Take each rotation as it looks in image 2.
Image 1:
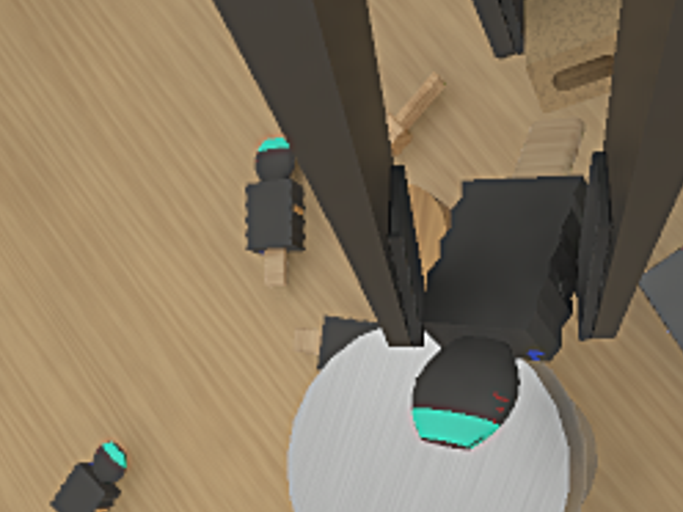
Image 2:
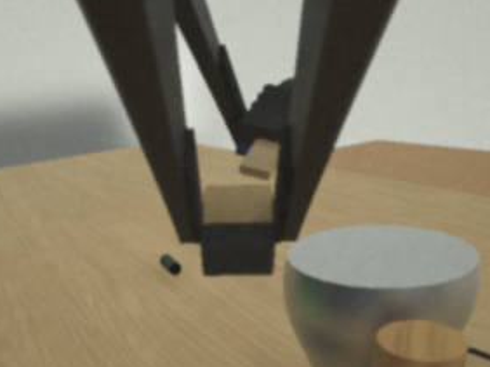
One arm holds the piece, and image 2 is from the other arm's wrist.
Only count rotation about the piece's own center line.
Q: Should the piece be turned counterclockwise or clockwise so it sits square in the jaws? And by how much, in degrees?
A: counterclockwise, 24°

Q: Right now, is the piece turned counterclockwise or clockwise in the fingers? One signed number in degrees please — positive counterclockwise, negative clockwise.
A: -24
